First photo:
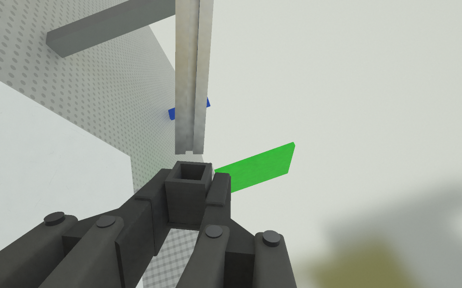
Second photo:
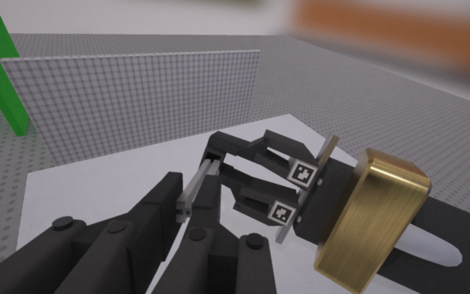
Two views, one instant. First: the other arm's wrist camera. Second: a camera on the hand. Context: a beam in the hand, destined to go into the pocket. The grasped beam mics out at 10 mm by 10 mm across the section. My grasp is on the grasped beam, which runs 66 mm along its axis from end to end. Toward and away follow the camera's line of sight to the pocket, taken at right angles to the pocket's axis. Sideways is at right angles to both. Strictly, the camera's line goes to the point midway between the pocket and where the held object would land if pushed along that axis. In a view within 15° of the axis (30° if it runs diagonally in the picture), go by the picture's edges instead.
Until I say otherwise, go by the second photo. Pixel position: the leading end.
(212, 166)

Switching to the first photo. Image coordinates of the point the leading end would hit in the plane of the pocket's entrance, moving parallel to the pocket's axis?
(190, 174)

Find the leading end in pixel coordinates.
(188, 148)

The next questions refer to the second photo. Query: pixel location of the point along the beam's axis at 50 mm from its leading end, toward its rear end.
(196, 196)

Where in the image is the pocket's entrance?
(211, 160)

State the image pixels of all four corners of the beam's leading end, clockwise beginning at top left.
(205, 159), (219, 160), (218, 173), (205, 172)

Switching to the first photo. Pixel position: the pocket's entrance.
(190, 171)

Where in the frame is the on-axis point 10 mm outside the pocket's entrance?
(188, 149)

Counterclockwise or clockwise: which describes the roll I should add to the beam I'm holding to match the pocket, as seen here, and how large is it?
Clockwise, 17.2°.

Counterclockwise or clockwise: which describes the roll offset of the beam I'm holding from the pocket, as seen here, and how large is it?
Counterclockwise, 17.2°.

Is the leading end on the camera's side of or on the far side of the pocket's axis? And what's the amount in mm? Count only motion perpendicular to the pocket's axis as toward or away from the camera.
Camera's side, 2.3 mm

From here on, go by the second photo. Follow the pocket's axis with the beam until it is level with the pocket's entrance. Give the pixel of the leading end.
(214, 160)

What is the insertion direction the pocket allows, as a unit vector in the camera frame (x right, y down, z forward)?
[0.07, -0.29, 0.95]

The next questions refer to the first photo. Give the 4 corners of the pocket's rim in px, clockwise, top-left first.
(180, 163), (206, 165), (200, 180), (172, 178)

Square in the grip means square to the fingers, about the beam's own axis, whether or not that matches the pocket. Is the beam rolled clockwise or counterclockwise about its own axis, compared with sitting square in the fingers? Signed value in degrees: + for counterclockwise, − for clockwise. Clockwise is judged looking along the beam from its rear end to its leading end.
0.0

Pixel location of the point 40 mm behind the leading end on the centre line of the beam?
(192, 28)

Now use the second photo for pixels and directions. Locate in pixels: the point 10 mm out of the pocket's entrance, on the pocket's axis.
(209, 165)

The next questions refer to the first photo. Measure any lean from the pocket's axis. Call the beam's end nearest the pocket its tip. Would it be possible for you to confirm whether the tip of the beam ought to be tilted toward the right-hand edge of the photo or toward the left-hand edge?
It ought to be tilted toward the right-hand edge.

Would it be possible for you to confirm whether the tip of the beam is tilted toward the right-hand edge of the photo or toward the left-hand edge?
It is tilted toward the left-hand edge.
